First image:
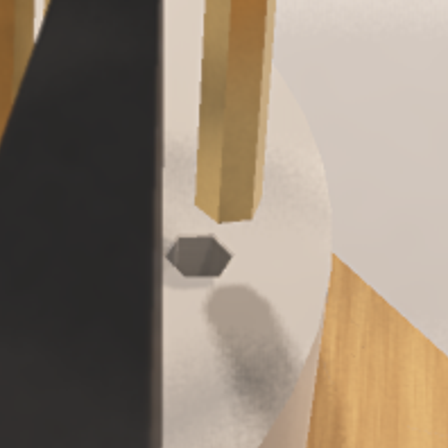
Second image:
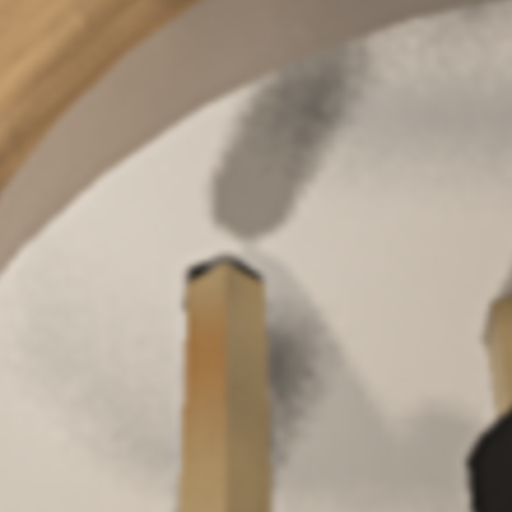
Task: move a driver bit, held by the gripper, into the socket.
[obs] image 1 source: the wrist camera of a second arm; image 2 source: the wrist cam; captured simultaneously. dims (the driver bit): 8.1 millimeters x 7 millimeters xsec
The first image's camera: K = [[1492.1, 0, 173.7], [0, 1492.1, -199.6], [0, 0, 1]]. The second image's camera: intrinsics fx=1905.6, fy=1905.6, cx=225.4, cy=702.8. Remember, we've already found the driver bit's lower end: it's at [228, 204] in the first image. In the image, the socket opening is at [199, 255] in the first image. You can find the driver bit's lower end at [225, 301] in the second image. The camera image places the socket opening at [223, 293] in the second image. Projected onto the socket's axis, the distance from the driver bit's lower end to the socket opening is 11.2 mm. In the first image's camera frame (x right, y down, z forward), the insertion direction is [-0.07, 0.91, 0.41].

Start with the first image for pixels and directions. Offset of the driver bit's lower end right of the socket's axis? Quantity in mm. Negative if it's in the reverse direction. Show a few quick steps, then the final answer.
Leading end at [228, 204], socket at [199, 255]
Gap along the axis ≈ 11.2 mm
Pushed straight in, it lands at [220, 279]
Its miss has a component of 23.7 px right
Scale that way ≈ 8.16 px/mm
Offset = 23.7 / 8.16 = 2.9 mm
So: 2.9
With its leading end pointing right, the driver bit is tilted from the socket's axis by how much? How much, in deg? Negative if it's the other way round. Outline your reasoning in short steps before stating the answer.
Leading end at [228, 204]
20 mm back along its center line: [236, 65]
If it were straight, that would be at [242, 63]
The difference has a component of 5.7 px left
At about 8.88 px/mm, that's 5.7 / 8.88 = 0.6 mm
Its tail end leans asin(0.6 / 20) = 2° that way, so its leading end points right
So: 2
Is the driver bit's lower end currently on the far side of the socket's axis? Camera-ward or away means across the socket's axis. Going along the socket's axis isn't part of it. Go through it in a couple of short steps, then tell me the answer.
The first image: leading end at [228, 204], socket at [199, 255]
The second image: leading end at [225, 301], socket at [223, 293]
Let g be the gap along the axis, d the offset away from the first image's camera, and s the offset to the right in the first image
s ≈ 2.9 mm
In the first image it looks 6.0 mm out along the axis: 0.76 g + 0.65 d - 0.01 s = 6.0
In the second image it looks 0.3 mm across the axis (right is positive): -0.65 d - 0.76 s = 0.3
Solving: g = 11.2 mm, d = -3.9 mm
So: No
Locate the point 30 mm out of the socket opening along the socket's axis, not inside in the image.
[218, 50]
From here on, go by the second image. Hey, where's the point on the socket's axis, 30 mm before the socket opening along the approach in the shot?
[208, 453]
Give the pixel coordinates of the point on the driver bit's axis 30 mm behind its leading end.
[225, 476]
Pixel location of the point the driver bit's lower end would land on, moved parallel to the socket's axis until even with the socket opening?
[230, 248]
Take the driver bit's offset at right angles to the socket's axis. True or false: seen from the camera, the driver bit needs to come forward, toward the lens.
False
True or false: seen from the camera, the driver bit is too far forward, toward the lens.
True
